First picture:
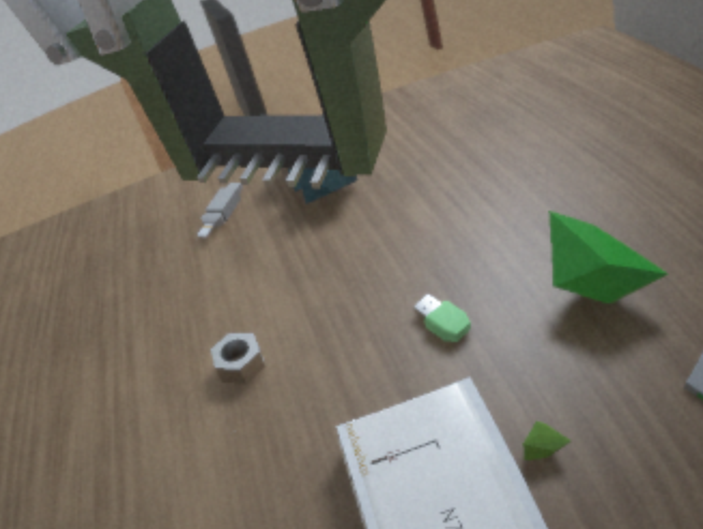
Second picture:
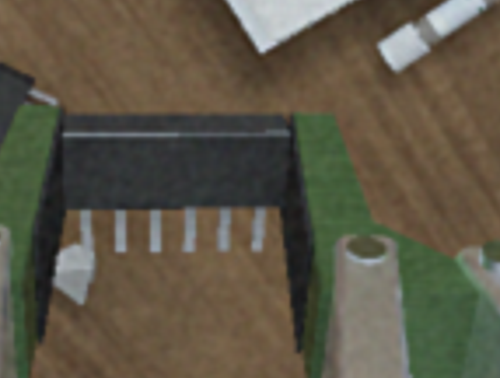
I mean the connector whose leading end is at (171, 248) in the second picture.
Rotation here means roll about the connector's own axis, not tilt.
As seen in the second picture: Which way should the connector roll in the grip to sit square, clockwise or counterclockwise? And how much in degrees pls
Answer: clockwise, 4°
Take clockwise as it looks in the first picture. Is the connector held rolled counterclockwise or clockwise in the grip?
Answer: clockwise
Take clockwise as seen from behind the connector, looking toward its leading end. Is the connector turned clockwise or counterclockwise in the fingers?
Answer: counterclockwise
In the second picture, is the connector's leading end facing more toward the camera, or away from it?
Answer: away
